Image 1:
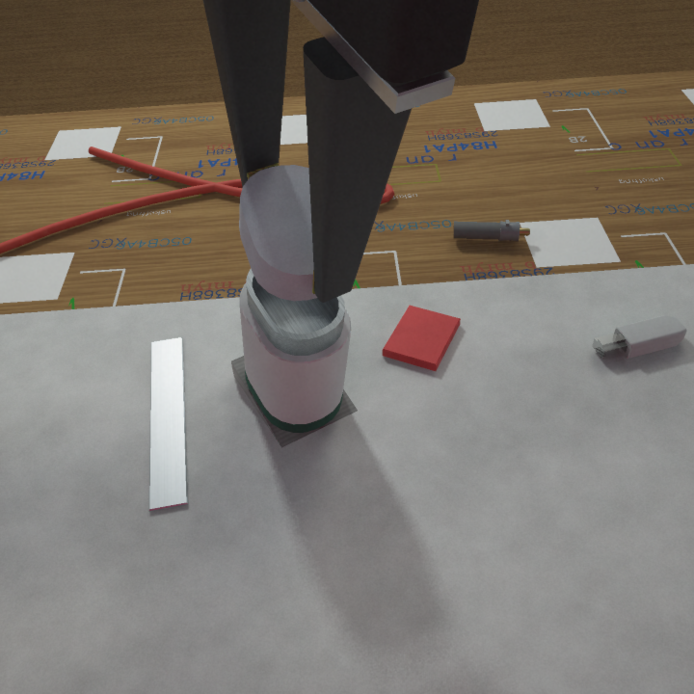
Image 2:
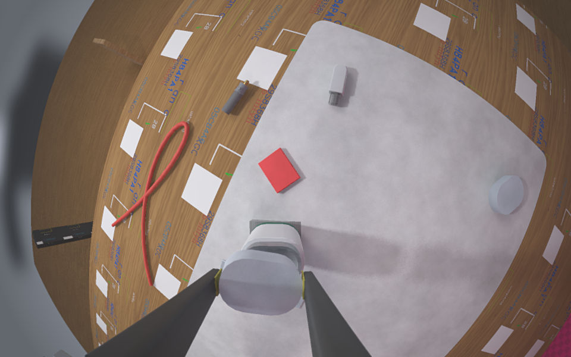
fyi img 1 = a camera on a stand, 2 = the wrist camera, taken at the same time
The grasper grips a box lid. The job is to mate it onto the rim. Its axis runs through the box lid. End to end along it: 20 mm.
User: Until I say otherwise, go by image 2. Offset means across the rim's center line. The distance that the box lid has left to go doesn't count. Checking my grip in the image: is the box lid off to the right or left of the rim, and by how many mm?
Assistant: Left, 6.6 mm

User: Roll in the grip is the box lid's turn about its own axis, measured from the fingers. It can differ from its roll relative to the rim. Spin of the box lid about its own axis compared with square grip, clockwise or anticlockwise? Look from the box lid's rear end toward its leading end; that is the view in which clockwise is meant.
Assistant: Clockwise

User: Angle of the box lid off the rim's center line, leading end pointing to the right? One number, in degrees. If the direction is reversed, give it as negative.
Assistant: -7

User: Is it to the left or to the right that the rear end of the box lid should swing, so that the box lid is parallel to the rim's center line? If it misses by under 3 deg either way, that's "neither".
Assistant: Left

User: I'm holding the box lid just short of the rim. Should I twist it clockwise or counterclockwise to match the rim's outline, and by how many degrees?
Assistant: Counterclockwise, 11 degrees.

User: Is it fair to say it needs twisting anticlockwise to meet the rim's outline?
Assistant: Yes

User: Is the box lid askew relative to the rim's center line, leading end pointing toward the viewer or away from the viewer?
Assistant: Away

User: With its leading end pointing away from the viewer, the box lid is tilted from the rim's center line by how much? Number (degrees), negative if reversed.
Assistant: 2
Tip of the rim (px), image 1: (295, 293)
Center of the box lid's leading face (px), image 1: (292, 246)
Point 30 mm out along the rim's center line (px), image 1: (296, 250)
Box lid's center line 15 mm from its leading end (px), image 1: (295, 225)
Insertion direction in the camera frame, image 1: [-0.07, 0.56, 0.83]
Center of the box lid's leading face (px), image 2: (260, 277)
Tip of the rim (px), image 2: (271, 266)
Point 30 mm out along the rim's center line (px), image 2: (268, 281)
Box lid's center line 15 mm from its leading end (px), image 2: (260, 285)
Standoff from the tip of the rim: 25.7 mm
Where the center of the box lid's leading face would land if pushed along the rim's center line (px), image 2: (263, 264)
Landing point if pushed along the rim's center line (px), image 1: (292, 282)

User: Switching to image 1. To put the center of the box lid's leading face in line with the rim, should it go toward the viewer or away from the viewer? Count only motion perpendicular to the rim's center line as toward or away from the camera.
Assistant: Toward
